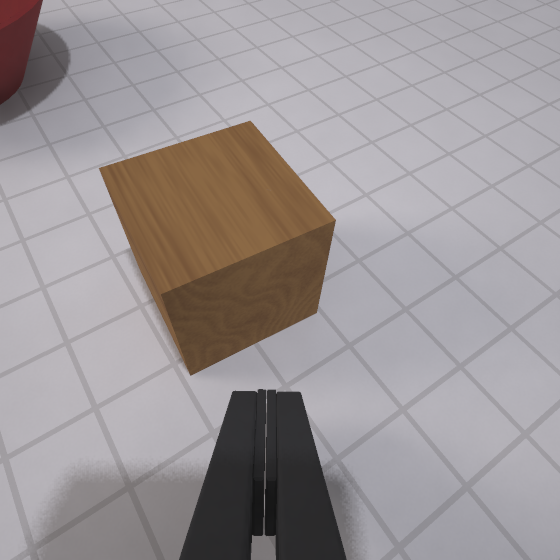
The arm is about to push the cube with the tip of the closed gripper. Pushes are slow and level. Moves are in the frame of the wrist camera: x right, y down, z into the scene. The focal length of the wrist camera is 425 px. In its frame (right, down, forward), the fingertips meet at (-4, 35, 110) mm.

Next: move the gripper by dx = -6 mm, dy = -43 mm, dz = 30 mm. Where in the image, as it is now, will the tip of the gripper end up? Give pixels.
(251, 254)

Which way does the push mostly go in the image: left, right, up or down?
up

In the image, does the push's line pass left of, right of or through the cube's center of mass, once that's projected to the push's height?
Right of it

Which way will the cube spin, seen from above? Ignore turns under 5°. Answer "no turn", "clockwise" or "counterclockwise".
counterclockwise

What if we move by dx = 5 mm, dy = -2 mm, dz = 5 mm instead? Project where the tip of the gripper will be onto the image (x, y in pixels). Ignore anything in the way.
(285, 400)

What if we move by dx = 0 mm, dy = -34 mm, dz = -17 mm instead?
(263, 283)

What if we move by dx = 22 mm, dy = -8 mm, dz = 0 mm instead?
(352, 381)
